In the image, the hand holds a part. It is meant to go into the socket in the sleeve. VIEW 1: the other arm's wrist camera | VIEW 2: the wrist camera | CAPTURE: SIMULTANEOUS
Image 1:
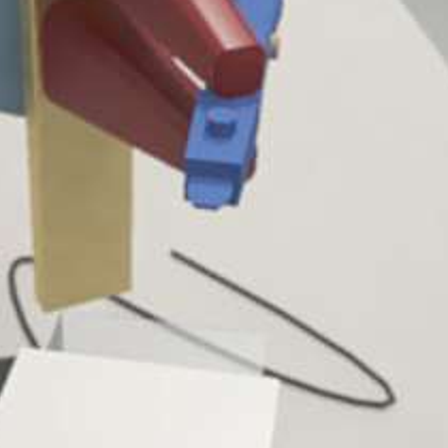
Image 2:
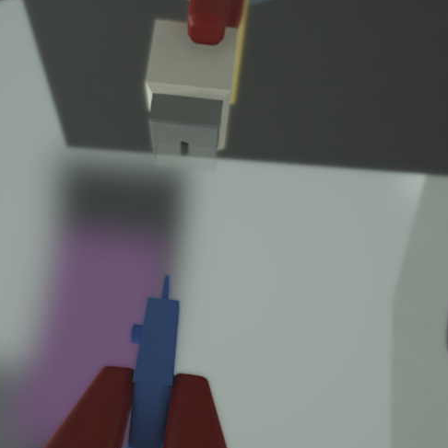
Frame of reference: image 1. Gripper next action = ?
It's lined up and straight, so guide it straight in.
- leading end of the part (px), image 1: [205, 207]
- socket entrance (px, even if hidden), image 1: [162, 378]
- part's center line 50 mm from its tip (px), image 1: [252, 20]
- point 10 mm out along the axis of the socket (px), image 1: [180, 309]
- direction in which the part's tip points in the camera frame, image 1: [-0.10, 0.58, -0.81]
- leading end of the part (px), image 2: [167, 276]
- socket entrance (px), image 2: [184, 148]
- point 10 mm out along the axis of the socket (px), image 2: [178, 191]
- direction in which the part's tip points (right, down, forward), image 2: [0.10, -0.95, 0.29]
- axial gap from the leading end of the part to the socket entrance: 0.0282 m
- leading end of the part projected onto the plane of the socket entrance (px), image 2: [184, 148]
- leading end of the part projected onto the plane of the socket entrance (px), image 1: [162, 378]
